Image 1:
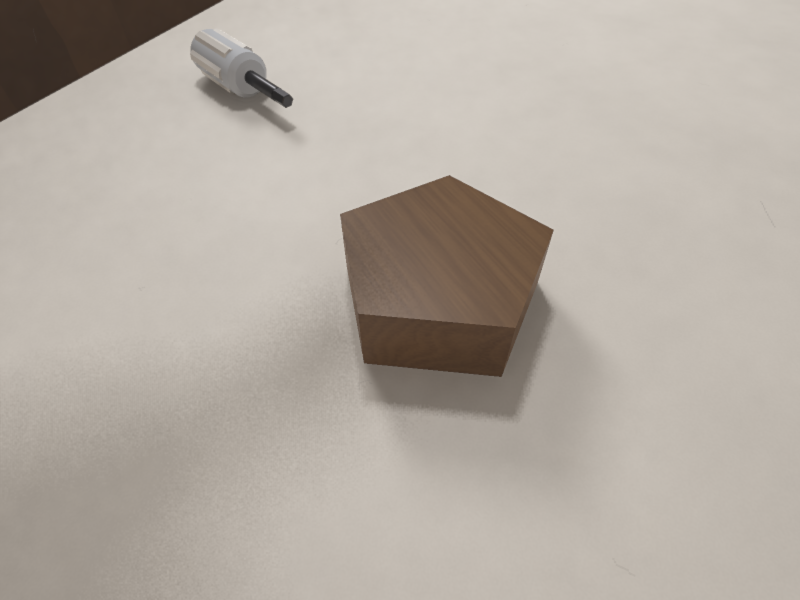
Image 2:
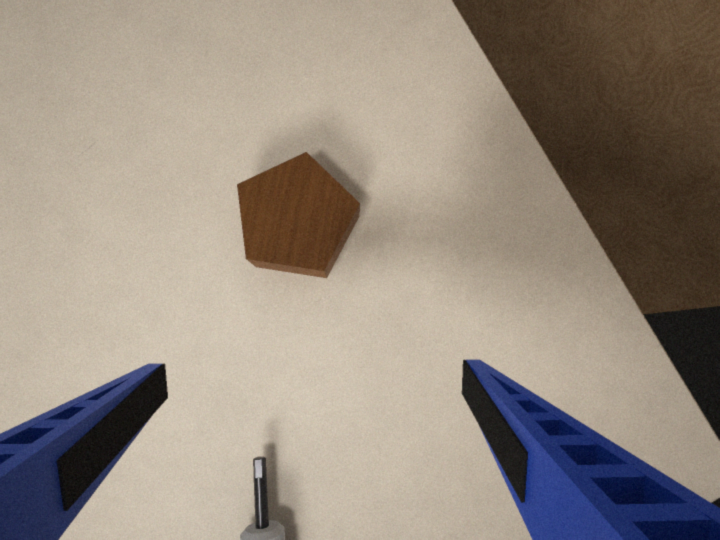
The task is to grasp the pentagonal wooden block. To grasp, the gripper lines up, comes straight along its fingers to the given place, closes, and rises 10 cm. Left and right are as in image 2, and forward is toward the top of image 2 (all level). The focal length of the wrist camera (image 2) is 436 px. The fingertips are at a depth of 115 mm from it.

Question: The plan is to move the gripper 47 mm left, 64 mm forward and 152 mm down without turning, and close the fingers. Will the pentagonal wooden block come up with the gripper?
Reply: No.

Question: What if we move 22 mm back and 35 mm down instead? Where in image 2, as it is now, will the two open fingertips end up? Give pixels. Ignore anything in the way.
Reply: [205, 439] and [439, 436]

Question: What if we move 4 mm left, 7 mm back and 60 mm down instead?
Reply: [218, 385] and [415, 383]

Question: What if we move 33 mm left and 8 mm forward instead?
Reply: [45, 348] and [339, 344]

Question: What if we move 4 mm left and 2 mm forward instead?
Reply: [152, 372] and [447, 369]
